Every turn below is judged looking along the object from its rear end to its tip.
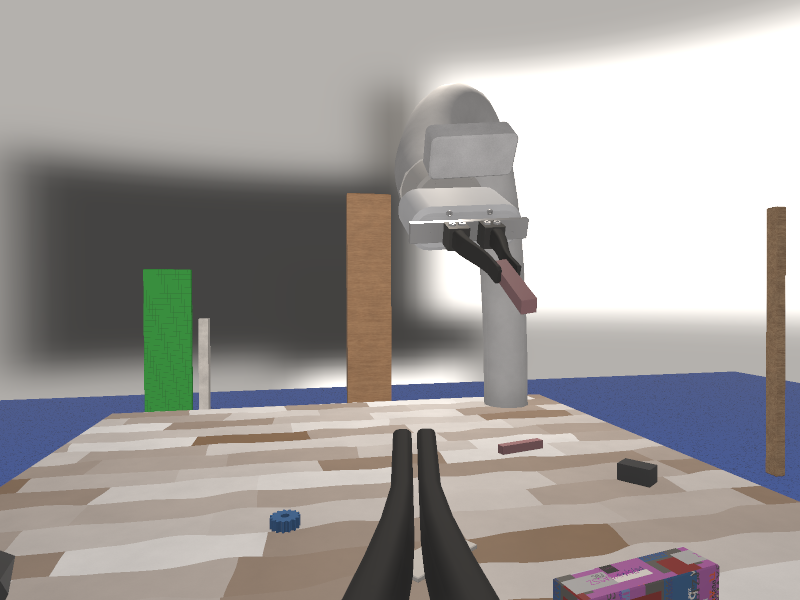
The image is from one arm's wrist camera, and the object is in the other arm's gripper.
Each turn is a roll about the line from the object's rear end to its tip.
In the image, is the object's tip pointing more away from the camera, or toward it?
toward
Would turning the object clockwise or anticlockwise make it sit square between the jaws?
anticlockwise
